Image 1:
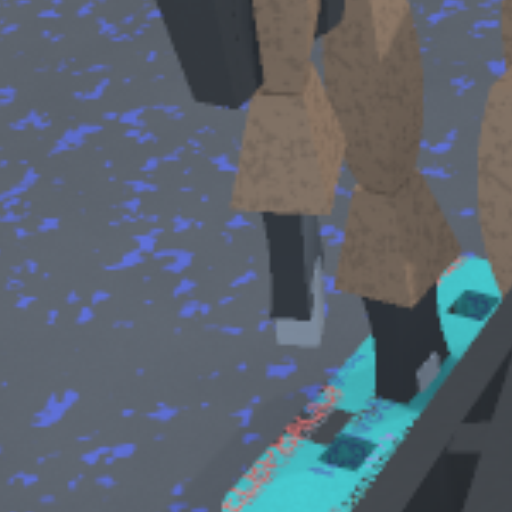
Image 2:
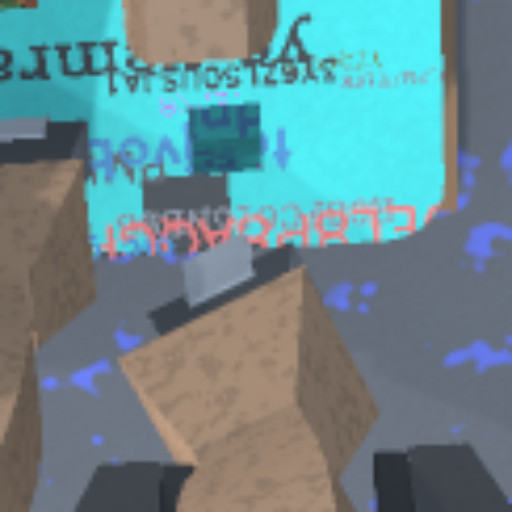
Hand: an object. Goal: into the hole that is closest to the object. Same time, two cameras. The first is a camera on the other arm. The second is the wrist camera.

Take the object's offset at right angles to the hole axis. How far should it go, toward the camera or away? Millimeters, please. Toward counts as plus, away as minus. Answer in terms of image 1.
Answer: +2.7 mm
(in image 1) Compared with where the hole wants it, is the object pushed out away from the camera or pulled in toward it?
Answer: Pushed out
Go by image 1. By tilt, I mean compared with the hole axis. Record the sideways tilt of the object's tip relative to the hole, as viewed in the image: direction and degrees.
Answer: Left, 4°
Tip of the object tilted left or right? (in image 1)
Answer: Left
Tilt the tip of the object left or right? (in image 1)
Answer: Right
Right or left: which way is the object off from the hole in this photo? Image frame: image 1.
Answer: It's off to the left.
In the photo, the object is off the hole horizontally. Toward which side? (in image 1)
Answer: The left side
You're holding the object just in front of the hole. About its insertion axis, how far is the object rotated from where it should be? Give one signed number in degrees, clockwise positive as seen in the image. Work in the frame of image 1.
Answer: -23°
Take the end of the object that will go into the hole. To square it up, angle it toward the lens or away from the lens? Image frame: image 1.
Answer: Toward the lens
